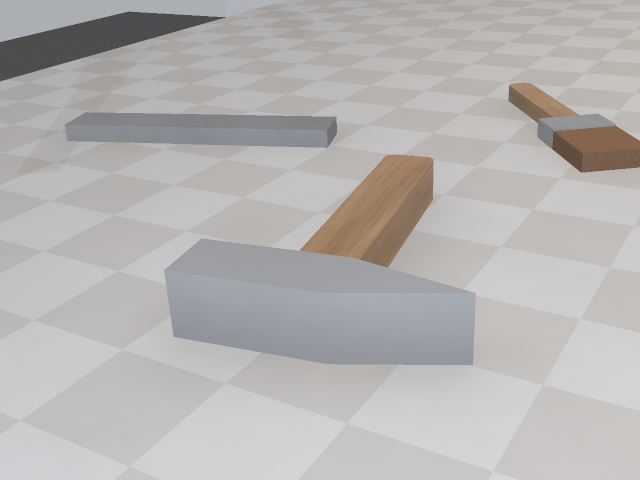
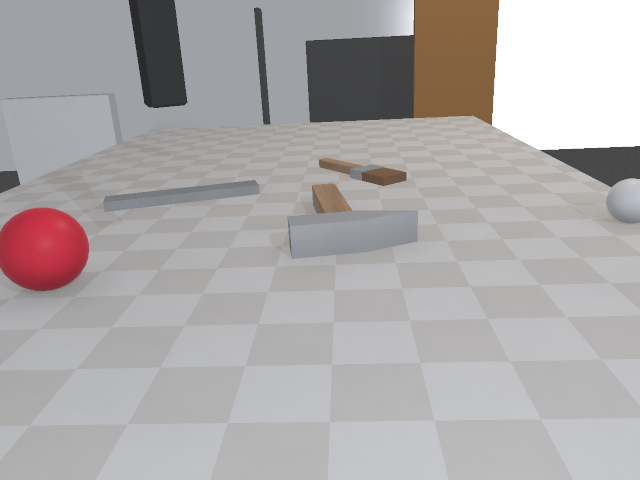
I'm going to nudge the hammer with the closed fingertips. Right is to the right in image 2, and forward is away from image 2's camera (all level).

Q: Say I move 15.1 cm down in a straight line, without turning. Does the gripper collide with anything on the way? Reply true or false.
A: true
